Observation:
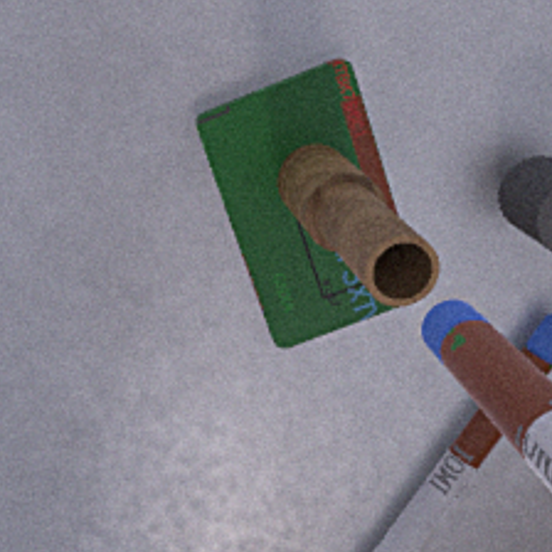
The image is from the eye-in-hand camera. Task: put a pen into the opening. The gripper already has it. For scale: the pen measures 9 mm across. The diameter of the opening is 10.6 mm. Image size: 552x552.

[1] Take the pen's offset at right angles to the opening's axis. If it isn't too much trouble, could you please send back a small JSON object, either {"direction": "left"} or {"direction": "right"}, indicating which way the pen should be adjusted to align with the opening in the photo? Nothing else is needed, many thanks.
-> {"direction": "right"}
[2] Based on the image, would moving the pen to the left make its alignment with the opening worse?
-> Yes
